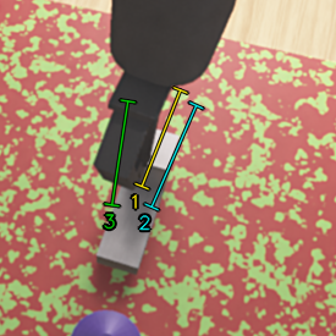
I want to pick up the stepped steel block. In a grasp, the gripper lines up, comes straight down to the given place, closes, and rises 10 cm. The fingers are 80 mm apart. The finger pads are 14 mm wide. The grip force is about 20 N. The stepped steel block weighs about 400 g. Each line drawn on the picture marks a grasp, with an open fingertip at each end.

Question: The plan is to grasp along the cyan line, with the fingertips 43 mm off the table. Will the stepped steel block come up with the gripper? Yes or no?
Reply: No
